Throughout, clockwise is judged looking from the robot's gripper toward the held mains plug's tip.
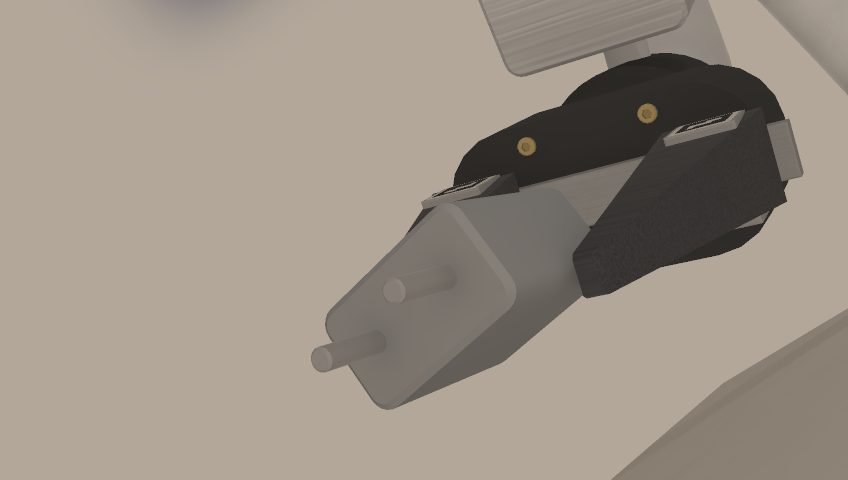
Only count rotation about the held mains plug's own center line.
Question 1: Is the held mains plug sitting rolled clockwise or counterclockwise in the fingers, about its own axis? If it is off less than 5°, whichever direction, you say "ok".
clockwise
